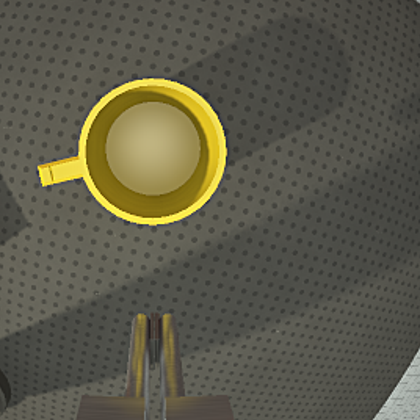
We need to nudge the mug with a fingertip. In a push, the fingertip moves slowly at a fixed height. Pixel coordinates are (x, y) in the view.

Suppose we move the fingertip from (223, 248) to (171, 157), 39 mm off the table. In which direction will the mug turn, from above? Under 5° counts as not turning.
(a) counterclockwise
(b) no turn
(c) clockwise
a
